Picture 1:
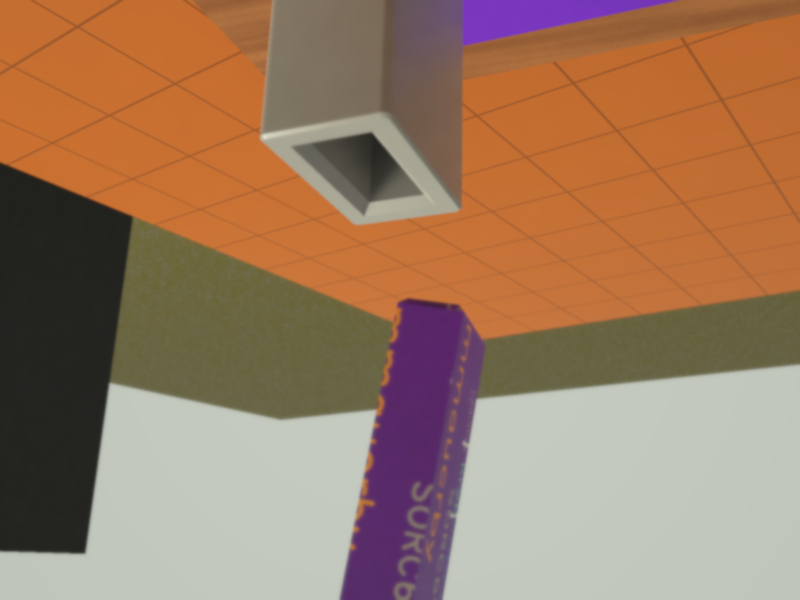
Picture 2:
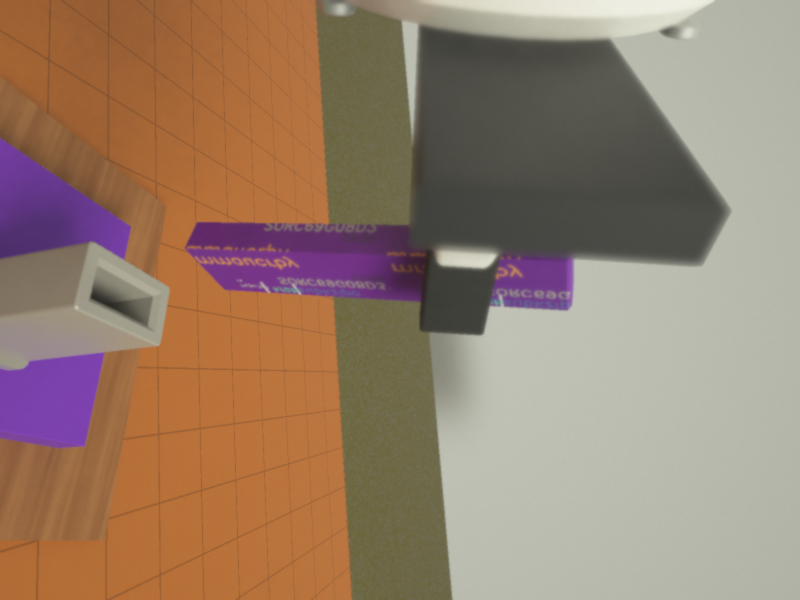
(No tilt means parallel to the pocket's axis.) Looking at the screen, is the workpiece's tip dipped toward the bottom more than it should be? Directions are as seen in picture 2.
No

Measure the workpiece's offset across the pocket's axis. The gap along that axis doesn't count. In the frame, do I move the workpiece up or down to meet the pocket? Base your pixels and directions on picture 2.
down

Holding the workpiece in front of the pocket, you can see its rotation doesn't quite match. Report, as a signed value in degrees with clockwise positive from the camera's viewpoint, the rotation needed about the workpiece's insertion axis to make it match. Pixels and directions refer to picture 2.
-9 degrees

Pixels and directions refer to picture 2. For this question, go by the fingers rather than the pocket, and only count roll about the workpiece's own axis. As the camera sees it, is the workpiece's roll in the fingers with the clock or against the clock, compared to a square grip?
against the clock

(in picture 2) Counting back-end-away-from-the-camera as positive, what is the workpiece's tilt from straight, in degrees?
-4 degrees

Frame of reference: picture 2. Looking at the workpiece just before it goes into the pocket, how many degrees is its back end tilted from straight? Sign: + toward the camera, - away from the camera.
+4°

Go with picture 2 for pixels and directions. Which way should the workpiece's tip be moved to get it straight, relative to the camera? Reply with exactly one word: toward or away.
toward

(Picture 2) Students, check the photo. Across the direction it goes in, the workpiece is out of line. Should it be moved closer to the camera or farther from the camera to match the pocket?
Closer

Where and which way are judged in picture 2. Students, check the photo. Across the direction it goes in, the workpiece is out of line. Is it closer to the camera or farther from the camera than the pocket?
Farther
